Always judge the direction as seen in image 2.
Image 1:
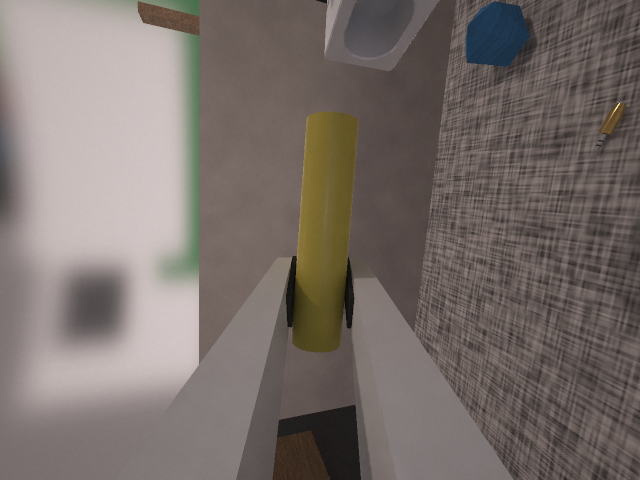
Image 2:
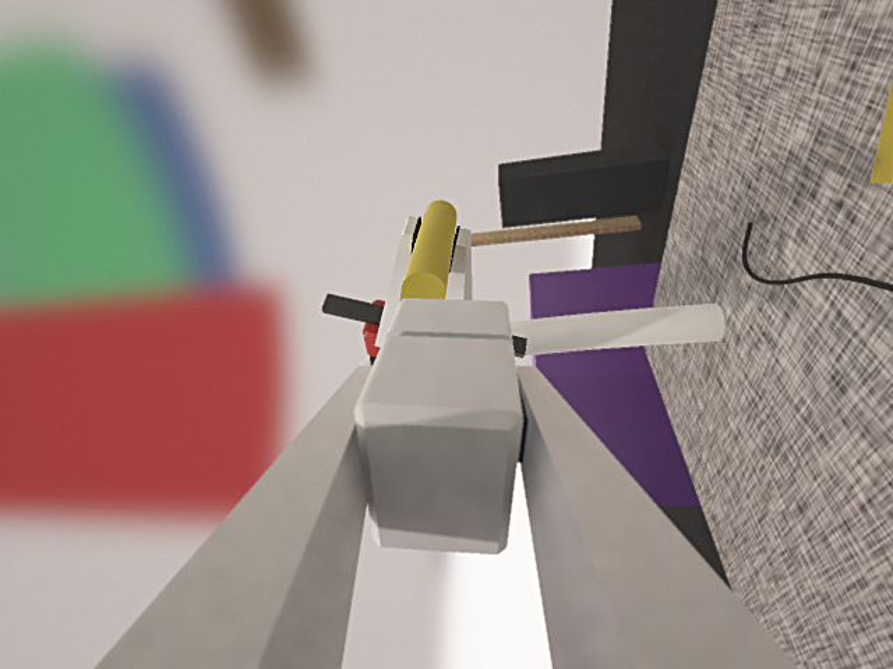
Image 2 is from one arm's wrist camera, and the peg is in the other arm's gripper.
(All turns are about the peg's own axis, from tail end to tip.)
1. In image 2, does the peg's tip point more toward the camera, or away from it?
toward
